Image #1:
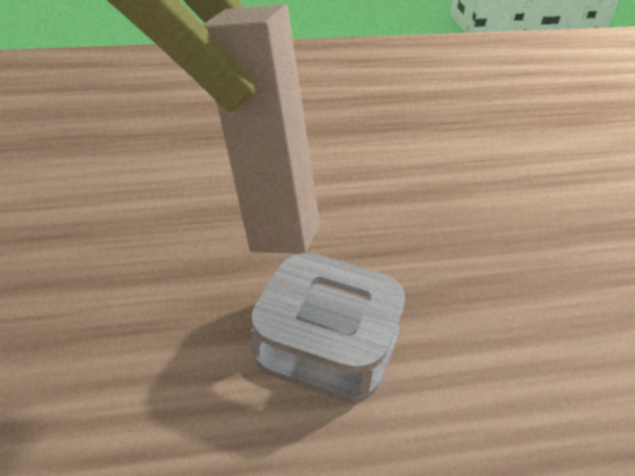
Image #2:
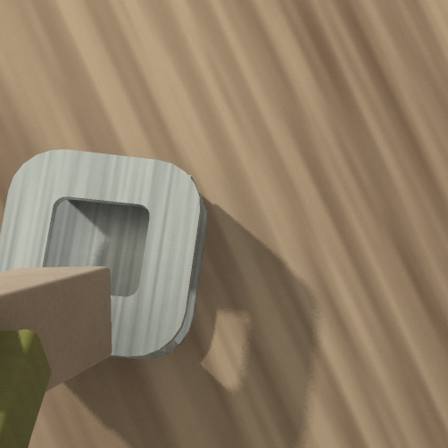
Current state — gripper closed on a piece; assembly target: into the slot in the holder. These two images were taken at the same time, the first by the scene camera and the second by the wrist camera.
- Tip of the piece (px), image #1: [285, 237]
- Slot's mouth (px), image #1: [333, 304]
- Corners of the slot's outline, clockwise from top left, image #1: [315, 274], [373, 292], [354, 337], [291, 317]
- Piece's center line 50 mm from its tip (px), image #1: [256, 79]
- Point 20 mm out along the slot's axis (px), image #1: [337, 260]
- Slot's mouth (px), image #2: [95, 246]
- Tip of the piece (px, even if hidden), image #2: [65, 312]
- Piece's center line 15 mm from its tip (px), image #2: [34, 323]
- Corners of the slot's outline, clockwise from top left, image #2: [55, 195], [151, 205], [137, 297], [38, 288]
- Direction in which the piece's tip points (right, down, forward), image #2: [-0.04, -0.01, 1.00]
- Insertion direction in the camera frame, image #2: [-0.16, 0.20, 0.97]
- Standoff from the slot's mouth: 25.2 mm
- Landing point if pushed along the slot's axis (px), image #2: [92, 321]
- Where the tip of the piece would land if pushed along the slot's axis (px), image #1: [284, 294]

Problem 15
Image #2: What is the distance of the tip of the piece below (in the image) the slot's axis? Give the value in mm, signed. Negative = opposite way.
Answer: 16.8

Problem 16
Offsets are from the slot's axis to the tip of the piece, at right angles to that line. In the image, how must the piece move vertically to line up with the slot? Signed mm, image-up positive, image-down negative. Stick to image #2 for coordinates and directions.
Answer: +16.8 mm

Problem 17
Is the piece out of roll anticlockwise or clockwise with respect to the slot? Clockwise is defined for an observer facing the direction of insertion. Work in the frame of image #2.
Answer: Anticlockwise

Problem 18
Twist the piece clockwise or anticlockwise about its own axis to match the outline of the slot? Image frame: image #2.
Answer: Clockwise

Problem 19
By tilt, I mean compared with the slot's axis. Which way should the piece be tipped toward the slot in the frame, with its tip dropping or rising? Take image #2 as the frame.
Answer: dropping
